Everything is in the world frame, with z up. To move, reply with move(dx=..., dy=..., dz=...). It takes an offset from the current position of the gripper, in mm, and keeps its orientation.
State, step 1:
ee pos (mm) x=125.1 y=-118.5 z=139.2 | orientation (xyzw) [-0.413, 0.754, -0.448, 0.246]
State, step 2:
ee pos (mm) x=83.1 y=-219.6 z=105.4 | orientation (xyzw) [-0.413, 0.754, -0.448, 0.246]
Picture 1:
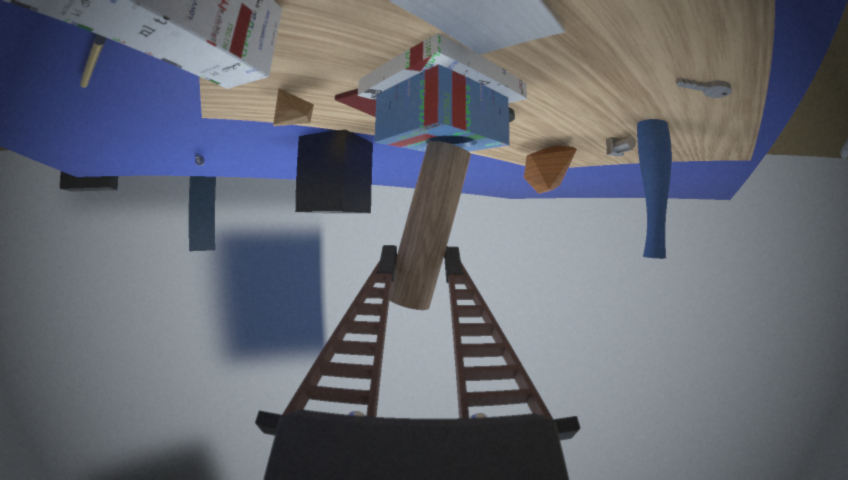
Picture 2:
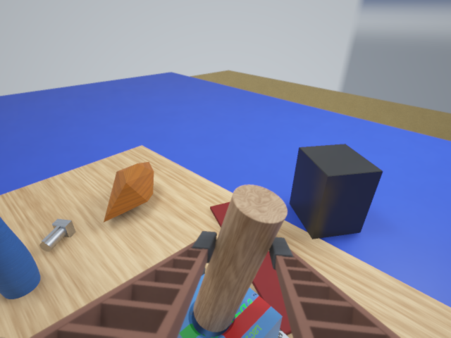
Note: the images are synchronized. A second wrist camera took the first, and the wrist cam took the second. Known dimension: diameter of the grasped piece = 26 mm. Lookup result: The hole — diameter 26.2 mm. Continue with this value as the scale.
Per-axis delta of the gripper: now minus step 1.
x=-42.0 y=-101.1 z=-33.8
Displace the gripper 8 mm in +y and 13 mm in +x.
move(dx=13.0, dy=8.0, dz=0.0)
